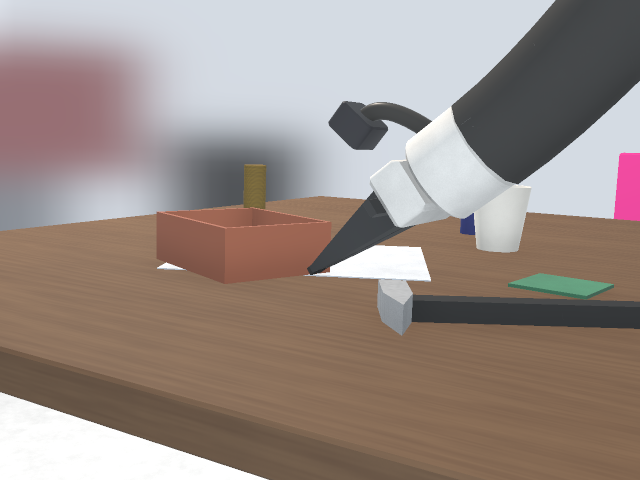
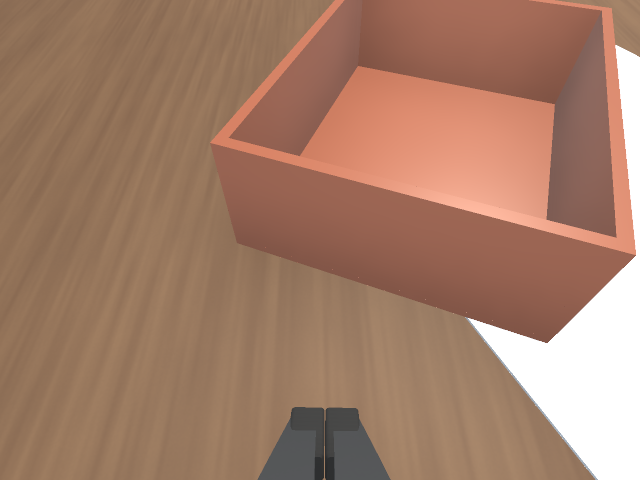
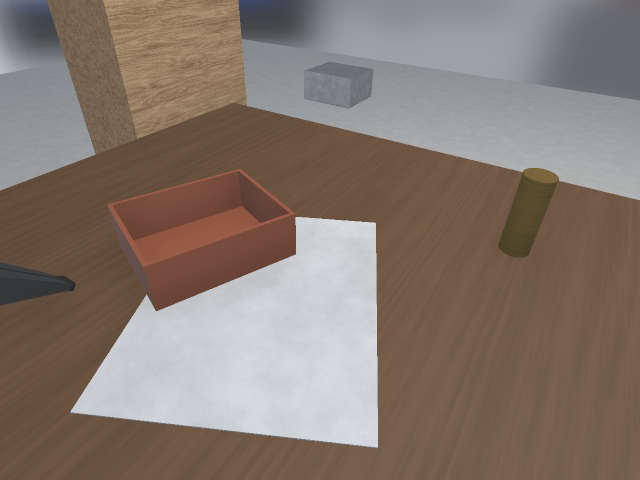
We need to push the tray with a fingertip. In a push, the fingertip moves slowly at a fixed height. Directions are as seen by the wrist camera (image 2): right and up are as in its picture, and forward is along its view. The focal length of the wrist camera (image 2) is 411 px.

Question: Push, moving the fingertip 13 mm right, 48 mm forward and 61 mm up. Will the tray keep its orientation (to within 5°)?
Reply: No

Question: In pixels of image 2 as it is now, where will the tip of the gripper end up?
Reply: (358, 198)

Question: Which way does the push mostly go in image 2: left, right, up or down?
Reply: up

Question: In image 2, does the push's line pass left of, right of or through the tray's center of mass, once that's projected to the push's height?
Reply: Left of it
